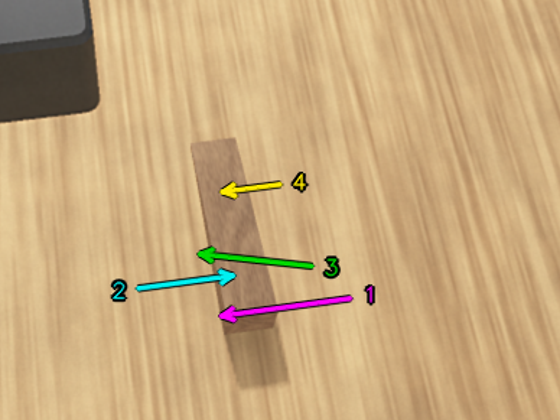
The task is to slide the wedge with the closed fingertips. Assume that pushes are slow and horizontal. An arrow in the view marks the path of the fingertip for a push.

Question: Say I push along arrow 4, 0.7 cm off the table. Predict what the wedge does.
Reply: It slides, and turns counterclockwise by about 20° (seen from above).
